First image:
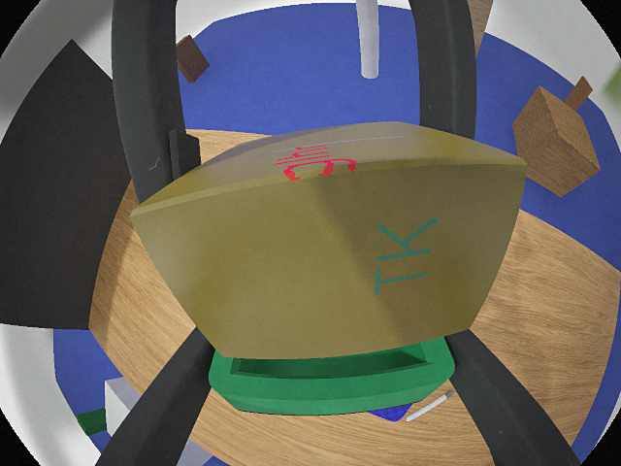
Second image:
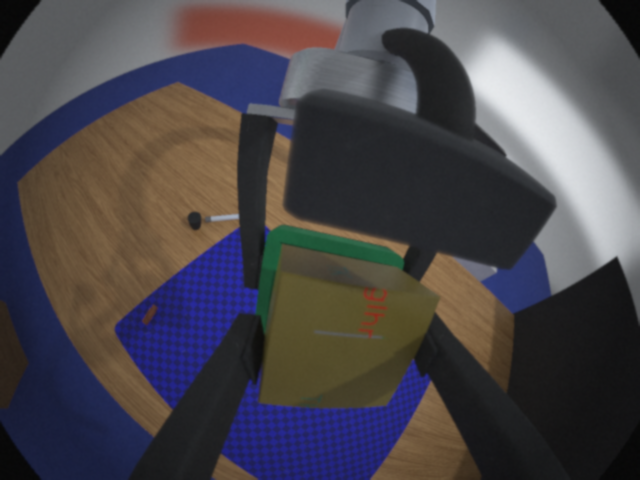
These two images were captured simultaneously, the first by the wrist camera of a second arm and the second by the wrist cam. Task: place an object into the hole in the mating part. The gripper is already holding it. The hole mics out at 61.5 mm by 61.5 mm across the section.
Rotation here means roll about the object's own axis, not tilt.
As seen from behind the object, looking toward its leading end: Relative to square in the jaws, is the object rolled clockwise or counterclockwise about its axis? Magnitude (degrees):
14° clockwise

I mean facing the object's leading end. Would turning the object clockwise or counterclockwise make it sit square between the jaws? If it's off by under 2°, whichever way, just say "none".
Clockwise
